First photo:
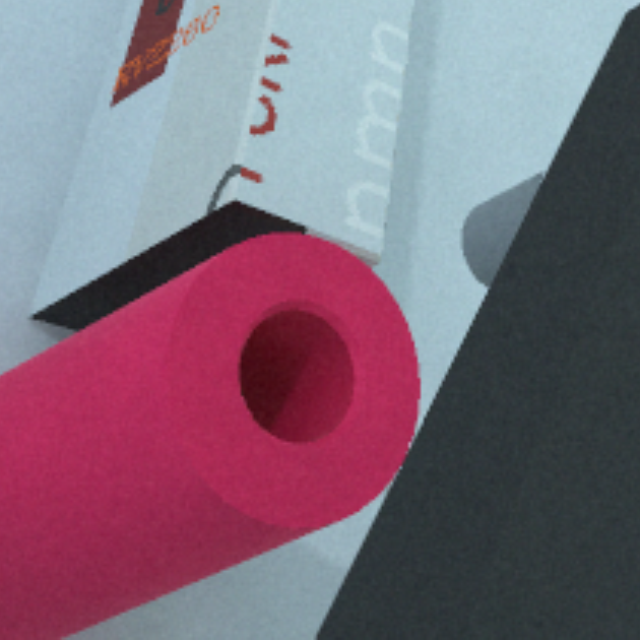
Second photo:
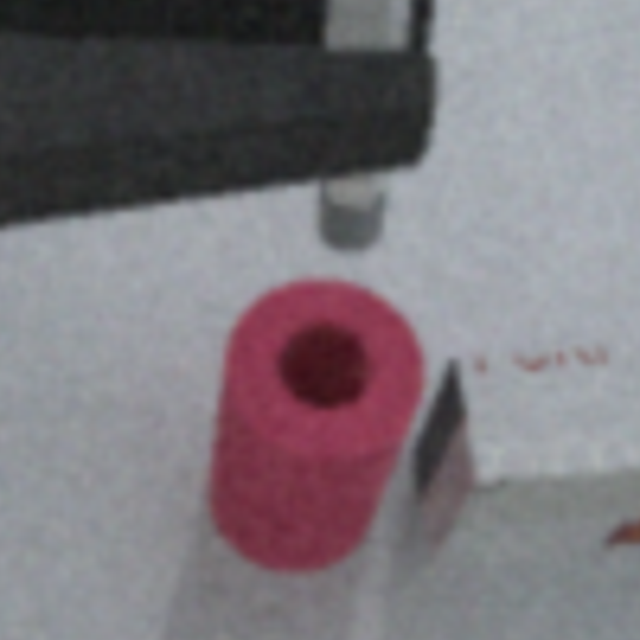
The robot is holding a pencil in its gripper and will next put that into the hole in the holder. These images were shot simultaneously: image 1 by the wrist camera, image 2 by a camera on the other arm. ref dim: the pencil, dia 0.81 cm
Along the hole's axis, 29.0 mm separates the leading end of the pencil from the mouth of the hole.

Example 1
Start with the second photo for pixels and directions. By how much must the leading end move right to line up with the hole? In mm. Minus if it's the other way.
1.3
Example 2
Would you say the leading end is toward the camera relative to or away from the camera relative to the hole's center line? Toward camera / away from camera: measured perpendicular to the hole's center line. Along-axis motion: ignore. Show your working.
The second photo: leading end at [349, 231], hole at [325, 365]
The first photo: leading end at [493, 250], hole at [304, 372]
Let g be the gap along the axis, d the offset away from the second photo's camera, and s the offset to the right in the second photo
s ≈ -1.3 mm
In the second photo it looks 16.5 mm out along the axis: 0.46 g + 0.89 d + 0.01 s = 16.5
In the first photo it looks 16.6 mm out along the axis: 0.65 g - 0.41 d + 0.64 s = 16.6
Solving: g = 29.1 mm, d = 3.5 mm
Answer: away
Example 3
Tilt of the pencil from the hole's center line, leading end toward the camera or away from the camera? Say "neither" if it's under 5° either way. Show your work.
Leading end at [349, 231]
30 mm back along its center line: [364, 64]
If it were straight, that would be at [387, 82]
The difference has a component of 12.9 px away from the camera
At about 7.67 px/mm, that's 12.9 / 7.67 = 1.7 mm
Its tail end leans asin(1.7 / 30) = 3° that way, so its leading end points toward the camera
Answer: neither
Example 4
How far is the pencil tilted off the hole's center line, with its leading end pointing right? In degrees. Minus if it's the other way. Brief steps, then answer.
Leading end at [349, 231]
30 mm back along its center line: [364, 64]
If it were straight, that would be at [387, 82]
The difference has a component of 26.9 px left
At about 9.51 px/mm, that's 26.9 / 9.51 = 2.8 mm
Its tail end leans asin(2.8 / 30) = 5° that way, so its leading end points right
Answer: 5
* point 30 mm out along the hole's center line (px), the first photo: [533, 260]
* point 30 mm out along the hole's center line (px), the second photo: [354, 254]
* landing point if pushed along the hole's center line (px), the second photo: [322, 341]
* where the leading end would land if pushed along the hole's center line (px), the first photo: [270, 361]
